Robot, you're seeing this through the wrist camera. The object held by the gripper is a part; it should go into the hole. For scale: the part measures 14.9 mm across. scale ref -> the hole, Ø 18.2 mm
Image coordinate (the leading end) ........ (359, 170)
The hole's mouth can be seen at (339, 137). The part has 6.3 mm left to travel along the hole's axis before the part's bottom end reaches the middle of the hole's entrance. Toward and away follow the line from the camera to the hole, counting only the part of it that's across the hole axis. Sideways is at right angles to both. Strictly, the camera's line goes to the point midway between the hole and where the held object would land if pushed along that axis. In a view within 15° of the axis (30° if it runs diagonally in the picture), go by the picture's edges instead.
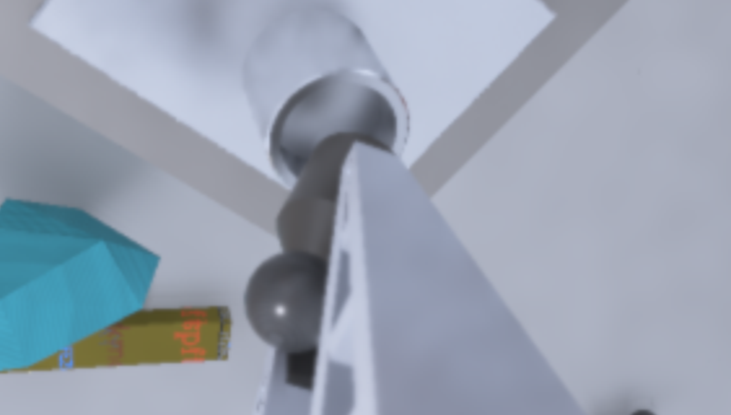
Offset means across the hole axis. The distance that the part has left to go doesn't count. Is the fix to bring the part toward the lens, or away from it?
Toward the lens, 3 mm.

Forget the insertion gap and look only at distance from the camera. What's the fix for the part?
Move it toward the camera.

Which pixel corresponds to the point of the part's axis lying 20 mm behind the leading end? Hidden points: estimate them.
(313, 263)

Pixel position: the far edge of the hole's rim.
(360, 180)

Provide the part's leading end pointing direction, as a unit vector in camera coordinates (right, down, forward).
[0.36, -0.70, 0.62]

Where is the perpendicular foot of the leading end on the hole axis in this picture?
(349, 159)

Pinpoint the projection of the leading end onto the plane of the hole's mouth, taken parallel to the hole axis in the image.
(348, 148)

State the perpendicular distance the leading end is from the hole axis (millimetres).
3
